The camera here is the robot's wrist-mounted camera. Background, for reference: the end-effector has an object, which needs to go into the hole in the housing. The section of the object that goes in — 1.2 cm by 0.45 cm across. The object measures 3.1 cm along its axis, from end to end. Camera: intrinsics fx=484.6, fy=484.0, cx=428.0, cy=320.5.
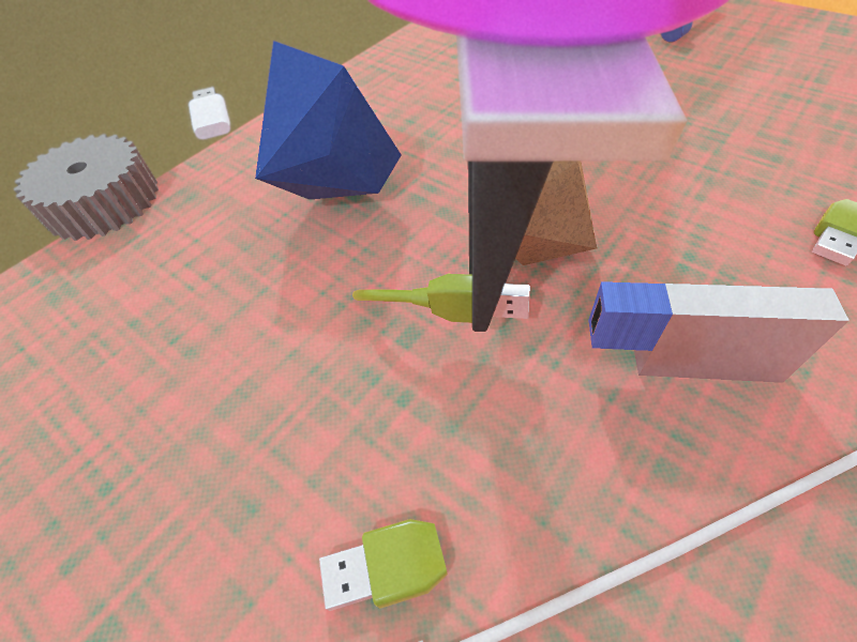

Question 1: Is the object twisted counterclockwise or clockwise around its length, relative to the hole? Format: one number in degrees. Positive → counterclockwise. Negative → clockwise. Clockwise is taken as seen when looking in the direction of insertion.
-2

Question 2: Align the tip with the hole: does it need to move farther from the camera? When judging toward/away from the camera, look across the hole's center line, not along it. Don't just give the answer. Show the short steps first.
Tip at (529, 302), hole at (596, 315)
Gap along the axis ≈ 19.5 mm
Pushed straight in, it lands at (593, 304)
Its miss has a component of 3.2 px farther from the camera
Scale that way ≈ 0.76 px/mm
Offset = 3.2 / 0.76 = 4.2 mm
Answer: no

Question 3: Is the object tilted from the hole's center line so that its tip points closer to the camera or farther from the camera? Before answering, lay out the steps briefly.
If it were straight, the object would be seen about 85° from end-on
It's seen about 91° from end-on
Its rear end leans 91 - 85 = 6° farther from the camera, so its tip points closer to the camera
Answer: closer
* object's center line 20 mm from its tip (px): (465, 299)
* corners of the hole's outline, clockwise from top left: (600, 296), (602, 309), (592, 335), (591, 321)
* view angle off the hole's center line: 77°
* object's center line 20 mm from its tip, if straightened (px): (464, 300)
